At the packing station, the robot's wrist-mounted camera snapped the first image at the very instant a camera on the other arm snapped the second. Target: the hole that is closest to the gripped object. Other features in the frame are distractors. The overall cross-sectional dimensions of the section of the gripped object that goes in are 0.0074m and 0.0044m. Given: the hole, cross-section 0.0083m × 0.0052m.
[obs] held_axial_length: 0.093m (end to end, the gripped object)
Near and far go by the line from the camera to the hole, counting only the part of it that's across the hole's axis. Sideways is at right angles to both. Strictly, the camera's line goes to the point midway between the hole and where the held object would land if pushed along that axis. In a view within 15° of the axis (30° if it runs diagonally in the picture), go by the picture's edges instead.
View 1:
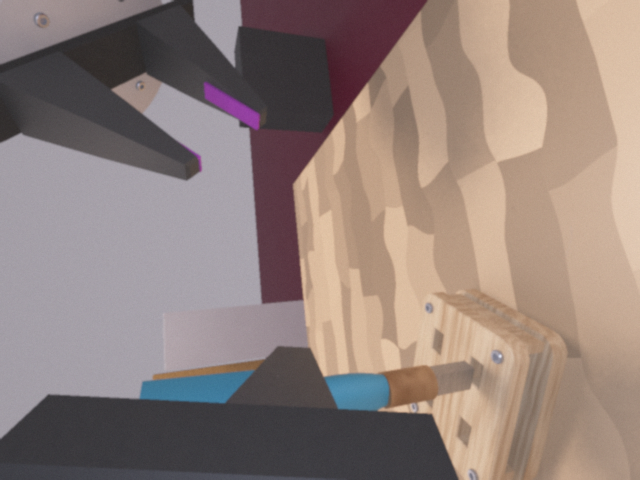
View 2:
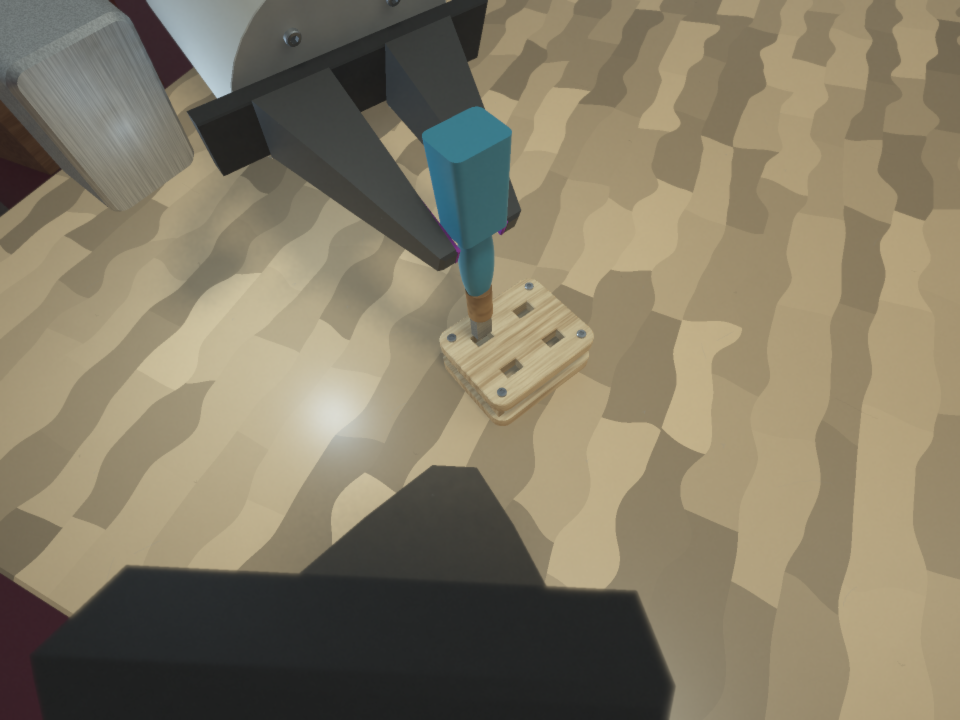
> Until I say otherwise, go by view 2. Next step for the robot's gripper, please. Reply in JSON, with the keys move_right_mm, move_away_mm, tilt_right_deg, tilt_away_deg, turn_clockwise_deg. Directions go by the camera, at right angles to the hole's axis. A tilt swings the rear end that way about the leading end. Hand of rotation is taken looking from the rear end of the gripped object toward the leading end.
{"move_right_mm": 0.1, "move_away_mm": -0.4, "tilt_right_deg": 0, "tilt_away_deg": 0, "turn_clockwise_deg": 0}
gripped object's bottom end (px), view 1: [468, 374]
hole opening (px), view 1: [474, 372]
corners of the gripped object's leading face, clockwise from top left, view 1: [465, 360], [474, 368], [470, 389], [461, 380]
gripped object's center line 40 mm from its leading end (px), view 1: [350, 396]
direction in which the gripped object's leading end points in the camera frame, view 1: [0.94, -0.03, 0.33]
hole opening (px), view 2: [482, 337]
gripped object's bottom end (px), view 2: [482, 332]
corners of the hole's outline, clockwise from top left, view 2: [471, 338], [486, 328], [494, 335], [478, 346]
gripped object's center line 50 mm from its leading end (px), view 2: [475, 249]
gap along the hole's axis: 2.7 mm
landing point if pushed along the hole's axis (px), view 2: [482, 336]
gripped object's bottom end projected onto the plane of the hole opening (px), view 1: [474, 373]

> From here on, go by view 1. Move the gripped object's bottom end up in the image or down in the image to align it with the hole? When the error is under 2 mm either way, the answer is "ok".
ok
